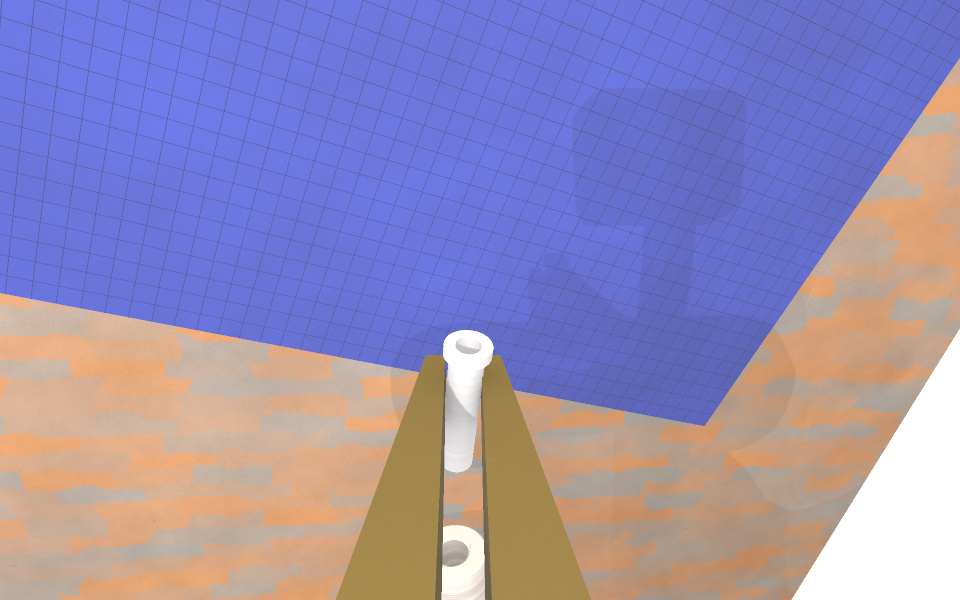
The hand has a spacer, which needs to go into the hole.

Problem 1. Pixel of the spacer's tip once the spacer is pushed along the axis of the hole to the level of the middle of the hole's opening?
(469, 563)

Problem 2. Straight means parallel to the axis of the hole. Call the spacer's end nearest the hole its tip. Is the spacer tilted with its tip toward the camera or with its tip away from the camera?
It's tilted 4° with its tip away from the camera.

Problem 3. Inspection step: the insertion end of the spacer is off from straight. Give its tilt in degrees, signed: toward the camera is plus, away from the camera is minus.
-4°

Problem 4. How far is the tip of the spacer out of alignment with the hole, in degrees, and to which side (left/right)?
9 degrees, left

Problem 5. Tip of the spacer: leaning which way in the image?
Left

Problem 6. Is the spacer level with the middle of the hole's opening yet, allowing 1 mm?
no

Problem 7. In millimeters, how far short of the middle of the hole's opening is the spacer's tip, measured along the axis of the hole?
32.3 mm

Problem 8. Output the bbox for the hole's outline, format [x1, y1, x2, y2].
[436, 538, 468, 564]

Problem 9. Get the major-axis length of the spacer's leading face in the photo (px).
33 px

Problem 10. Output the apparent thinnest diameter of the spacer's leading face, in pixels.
25 px

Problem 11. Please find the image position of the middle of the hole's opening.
(452, 551)

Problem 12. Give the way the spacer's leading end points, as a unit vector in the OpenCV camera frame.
[-0.10, 0.81, 0.58]

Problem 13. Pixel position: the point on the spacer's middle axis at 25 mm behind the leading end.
(466, 364)

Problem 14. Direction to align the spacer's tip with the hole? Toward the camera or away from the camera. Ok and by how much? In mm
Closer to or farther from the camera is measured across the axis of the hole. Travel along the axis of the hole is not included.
away, 4.0 mm

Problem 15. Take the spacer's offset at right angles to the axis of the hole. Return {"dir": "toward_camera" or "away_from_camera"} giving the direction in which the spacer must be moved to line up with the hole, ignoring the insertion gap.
{"dir": "away_from_camera"}

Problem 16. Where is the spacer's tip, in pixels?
(455, 459)

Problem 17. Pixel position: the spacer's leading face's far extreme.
(454, 447)

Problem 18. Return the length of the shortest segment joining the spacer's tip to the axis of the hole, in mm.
5.2 mm
